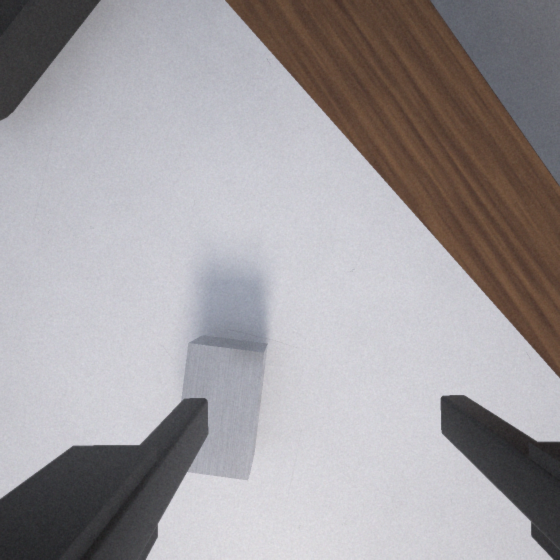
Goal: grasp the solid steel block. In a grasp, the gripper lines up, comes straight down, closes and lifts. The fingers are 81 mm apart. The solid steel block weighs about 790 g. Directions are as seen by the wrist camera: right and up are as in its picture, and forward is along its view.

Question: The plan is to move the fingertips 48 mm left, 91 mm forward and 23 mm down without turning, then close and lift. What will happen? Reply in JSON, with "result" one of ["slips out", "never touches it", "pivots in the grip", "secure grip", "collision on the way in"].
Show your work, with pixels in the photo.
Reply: Open fingertips: [153, 402] and [292, 400]
Their height above the table: 21 mm
Way in: clear.
The fingers overlap it by 14 mm from their tips.
Width at the pads: 43 mm
Once gripped, the pads press on it about 10° from head-on.
Weight: about 790 g
Center of mass: [223, 402], 2 mm horizontally from the middle of where it's gripped
The pads can hold that.
Answer: {"result": "secure grip"}
